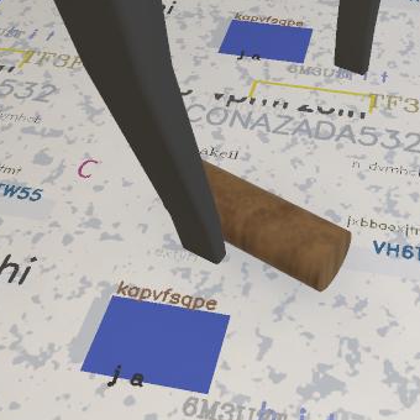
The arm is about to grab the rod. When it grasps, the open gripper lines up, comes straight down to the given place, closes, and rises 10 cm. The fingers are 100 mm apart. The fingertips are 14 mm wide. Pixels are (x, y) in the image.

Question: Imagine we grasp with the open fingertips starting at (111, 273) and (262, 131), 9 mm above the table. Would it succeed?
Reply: Yes
